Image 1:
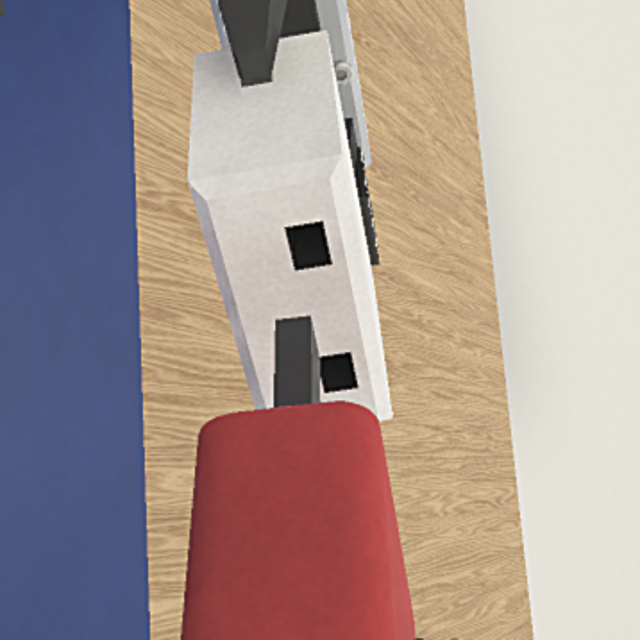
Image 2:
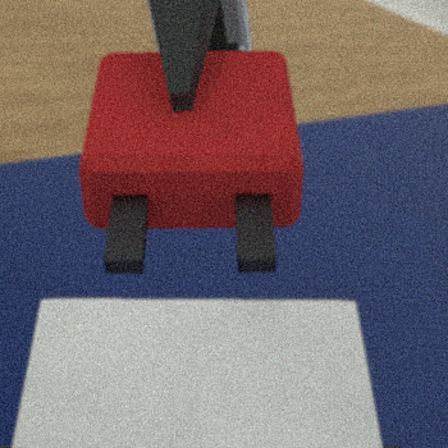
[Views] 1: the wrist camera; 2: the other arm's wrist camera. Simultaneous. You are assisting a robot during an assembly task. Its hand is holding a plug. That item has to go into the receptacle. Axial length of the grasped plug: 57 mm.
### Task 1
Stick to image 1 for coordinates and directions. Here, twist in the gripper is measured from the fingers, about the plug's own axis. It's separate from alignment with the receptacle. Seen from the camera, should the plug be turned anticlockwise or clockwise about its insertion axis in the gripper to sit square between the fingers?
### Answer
Clockwise

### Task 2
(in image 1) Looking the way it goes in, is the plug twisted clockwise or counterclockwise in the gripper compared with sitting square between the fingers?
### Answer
It's twisted counterclockwise in the gripper.

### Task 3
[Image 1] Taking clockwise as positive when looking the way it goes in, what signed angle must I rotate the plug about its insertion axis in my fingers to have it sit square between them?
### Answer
8°

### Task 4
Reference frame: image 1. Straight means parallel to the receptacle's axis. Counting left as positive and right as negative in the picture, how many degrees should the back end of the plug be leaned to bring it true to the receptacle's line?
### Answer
-2°

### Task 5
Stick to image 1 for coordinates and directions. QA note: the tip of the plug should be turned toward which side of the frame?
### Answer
Left

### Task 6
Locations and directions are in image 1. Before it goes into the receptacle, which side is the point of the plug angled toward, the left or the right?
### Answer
It's angled toward the right.

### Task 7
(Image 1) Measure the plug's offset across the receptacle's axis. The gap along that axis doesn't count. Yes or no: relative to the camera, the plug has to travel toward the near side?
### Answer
Yes

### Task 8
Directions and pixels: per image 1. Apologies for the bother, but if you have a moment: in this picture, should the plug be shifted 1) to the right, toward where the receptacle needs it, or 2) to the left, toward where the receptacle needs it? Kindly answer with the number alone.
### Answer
1

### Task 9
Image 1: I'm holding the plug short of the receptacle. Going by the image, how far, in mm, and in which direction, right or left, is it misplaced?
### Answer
2 mm, left
